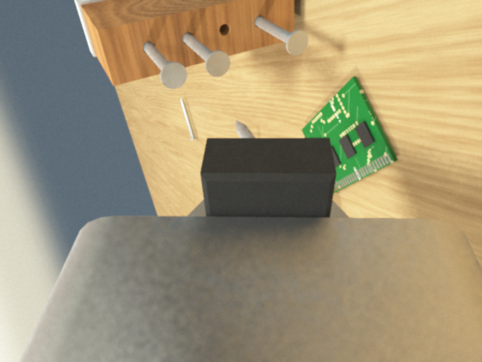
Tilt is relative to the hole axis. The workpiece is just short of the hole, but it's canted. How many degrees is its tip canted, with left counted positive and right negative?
-6°
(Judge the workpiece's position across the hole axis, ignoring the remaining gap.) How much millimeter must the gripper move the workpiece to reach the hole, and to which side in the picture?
14 mm to the right
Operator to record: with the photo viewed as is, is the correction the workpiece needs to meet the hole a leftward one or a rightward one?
Rightward
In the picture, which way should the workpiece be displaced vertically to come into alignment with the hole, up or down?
Up
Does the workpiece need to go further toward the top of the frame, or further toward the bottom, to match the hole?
Further toward the top
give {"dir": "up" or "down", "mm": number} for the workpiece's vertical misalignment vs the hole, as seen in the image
{"dir": "down", "mm": 18}
